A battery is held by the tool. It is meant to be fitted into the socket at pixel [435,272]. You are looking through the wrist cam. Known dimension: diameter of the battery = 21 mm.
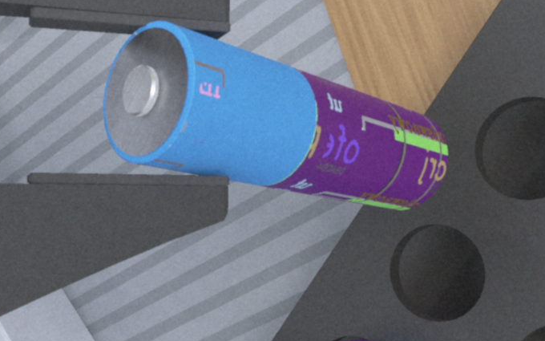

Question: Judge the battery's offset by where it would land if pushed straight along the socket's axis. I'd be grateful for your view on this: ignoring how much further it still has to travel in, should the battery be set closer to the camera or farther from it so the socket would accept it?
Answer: farther
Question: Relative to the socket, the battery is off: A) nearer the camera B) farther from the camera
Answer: A
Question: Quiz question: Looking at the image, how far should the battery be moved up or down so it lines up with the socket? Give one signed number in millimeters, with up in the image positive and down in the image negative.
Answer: -25.0 mm
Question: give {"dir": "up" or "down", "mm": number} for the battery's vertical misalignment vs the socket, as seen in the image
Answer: {"dir": "up", "mm": 25.0}
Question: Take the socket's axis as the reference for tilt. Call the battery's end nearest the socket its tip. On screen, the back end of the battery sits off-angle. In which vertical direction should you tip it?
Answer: Down
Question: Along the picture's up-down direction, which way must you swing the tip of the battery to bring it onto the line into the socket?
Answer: Upward
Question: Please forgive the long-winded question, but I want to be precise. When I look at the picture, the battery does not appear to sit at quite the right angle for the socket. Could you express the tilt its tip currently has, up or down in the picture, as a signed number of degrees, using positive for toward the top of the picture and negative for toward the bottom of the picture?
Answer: -3°
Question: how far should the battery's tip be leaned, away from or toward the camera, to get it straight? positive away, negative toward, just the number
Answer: +8°
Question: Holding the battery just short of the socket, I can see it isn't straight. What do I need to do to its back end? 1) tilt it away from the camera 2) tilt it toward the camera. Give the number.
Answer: 2
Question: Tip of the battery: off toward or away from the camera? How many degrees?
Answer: Toward, 8°
